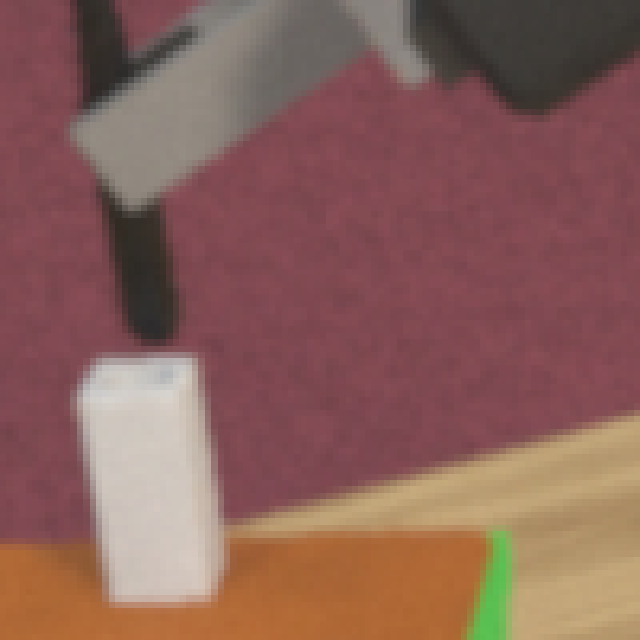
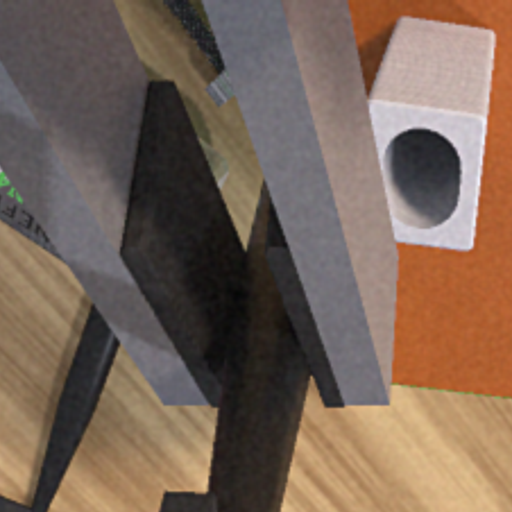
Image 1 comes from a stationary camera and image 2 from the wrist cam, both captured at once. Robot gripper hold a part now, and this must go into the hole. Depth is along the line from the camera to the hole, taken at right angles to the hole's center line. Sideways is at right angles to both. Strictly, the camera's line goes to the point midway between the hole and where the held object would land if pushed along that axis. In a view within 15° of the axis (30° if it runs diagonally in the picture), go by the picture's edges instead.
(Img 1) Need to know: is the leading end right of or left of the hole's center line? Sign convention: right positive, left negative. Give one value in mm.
4.3
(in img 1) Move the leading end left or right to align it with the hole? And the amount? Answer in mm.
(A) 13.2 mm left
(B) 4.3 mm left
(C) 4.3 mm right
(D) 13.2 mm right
B
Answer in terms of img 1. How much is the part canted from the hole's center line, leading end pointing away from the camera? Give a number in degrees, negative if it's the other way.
5
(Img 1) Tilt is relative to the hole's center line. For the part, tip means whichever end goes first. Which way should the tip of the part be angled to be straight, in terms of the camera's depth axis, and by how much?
Toward the camera, 5°
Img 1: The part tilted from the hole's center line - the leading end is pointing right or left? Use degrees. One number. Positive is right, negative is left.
1
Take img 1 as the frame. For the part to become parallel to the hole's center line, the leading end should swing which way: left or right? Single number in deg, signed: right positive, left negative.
-1
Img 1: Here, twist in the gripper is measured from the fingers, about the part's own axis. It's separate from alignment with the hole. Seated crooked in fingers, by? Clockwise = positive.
+8°
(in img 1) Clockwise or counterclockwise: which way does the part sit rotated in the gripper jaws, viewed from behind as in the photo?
Clockwise
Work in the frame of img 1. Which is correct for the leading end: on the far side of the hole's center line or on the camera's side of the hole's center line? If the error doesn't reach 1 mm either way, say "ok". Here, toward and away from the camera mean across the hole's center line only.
Far side
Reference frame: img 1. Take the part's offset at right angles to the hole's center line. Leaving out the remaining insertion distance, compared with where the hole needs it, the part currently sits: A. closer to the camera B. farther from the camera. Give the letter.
B
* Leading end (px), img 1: (156, 339)
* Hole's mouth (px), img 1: (136, 377)
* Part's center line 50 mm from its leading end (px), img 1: (107, 72)
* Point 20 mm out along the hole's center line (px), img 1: (118, 265)
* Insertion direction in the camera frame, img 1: [0.13, 0.95, 0.28]
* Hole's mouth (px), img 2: (421, 179)
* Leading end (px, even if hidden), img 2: (305, 160)
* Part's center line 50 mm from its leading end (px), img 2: (264, 385)
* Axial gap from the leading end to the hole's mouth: 0.4 mm
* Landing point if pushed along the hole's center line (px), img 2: (305, 159)
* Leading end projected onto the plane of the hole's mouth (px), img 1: (157, 341)
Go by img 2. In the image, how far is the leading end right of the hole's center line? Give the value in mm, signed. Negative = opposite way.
-13.6
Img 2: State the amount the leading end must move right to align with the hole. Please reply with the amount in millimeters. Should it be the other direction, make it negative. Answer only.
13.6
